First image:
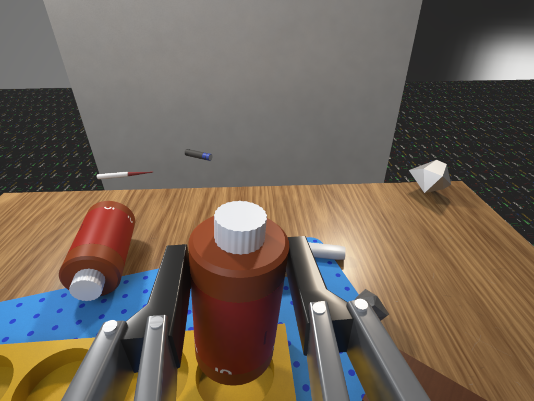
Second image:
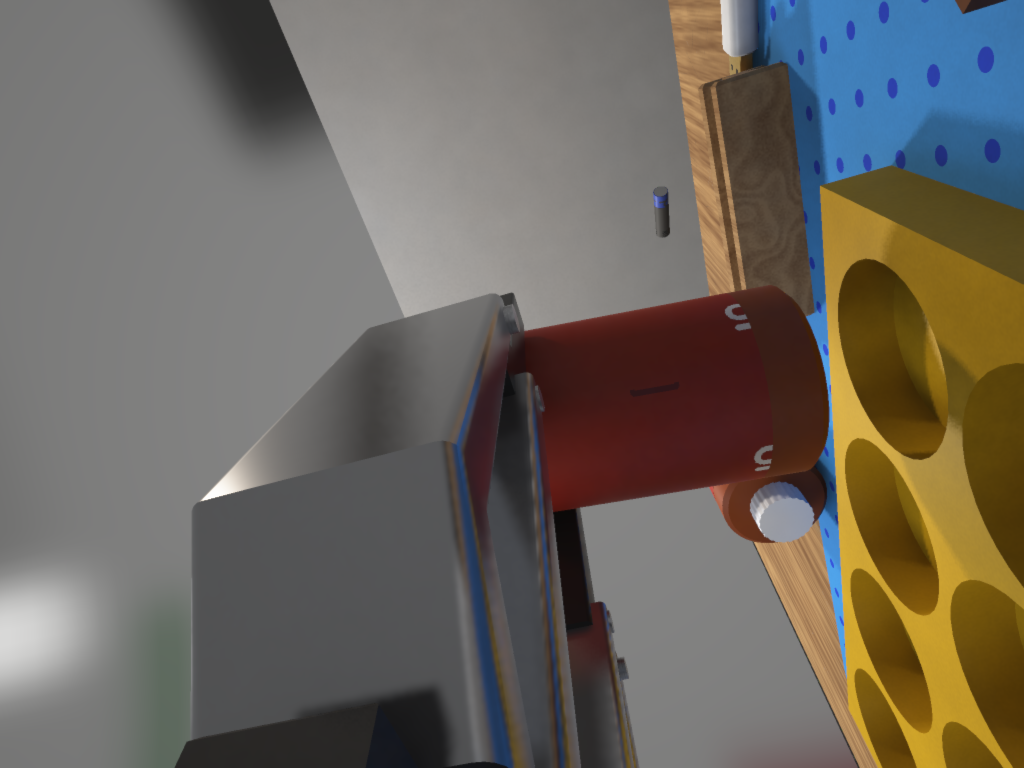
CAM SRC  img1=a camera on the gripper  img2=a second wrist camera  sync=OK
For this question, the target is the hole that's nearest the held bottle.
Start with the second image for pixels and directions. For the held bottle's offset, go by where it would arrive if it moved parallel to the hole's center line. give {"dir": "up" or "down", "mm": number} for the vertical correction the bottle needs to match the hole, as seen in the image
{"dir": "down", "mm": 1.4}
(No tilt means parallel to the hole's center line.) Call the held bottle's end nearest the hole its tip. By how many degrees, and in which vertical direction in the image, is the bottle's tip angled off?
4° down
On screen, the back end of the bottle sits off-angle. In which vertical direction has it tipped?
Up
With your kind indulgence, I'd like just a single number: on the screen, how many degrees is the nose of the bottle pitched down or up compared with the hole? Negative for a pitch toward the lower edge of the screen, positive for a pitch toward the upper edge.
-4°
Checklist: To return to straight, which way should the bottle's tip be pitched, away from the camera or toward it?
The tip should be pitched 3° toward the camera.
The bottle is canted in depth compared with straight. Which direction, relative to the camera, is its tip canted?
Away from the camera
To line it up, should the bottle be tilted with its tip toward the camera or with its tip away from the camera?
Tilt it 3° with its tip toward the camera.
